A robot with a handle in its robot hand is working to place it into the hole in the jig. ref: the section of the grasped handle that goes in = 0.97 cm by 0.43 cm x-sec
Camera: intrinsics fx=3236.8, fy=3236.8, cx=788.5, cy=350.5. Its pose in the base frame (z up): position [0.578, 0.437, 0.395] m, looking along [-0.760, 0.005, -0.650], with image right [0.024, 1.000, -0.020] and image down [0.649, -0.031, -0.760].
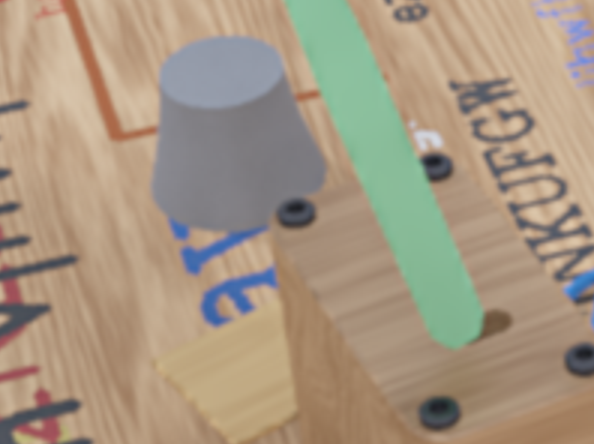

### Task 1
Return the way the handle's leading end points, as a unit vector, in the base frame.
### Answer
[-0.06, 0.22, -0.97]
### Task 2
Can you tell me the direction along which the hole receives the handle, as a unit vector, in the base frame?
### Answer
[0.00, 0.00, -1.00]
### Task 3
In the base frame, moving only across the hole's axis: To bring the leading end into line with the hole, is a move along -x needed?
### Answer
yes
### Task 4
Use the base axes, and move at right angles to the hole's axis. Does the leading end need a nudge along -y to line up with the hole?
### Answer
no
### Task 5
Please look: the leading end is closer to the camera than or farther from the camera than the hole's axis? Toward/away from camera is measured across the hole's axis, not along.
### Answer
closer
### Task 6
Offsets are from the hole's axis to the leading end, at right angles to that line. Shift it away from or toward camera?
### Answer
Away
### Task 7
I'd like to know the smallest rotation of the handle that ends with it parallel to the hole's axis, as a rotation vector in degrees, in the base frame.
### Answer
[-13, -3, 0]
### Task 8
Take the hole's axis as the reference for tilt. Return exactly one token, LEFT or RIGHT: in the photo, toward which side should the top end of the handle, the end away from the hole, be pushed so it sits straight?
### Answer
RIGHT
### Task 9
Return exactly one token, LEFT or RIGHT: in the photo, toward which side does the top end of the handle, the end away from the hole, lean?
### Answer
LEFT
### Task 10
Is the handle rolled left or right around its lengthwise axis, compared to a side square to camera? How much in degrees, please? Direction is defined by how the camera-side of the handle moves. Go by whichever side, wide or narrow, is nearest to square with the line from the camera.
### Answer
right, 9 degrees
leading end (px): (463, 339)
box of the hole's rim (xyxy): [444, 309, 513, 345]
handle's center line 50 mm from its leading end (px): (363, 112)
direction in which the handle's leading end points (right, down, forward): [0.24, 0.70, 0.68]
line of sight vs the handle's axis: 50 degrees
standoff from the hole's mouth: 2.3 mm
